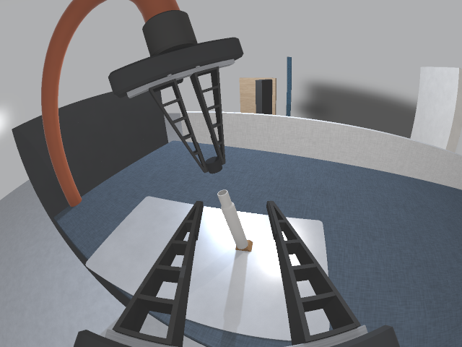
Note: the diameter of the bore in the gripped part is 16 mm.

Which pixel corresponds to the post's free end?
(222, 192)
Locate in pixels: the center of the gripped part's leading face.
(215, 169)
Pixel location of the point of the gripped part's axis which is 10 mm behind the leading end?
(213, 163)
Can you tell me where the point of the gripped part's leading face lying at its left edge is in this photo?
(208, 172)
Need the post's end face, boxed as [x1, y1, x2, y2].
[217, 189, 227, 195]
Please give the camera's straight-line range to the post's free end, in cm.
26.1 cm
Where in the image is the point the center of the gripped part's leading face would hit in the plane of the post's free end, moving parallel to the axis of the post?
(223, 190)
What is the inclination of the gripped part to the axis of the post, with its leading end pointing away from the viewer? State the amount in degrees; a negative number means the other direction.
2.4
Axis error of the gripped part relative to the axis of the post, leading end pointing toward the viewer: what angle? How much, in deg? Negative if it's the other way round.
-2.4
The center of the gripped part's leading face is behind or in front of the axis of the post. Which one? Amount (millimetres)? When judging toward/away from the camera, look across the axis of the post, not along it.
Hard to tell from this view: probably between 7.0 mm in front and 5.0 mm behind. A closer look or another angle would help.
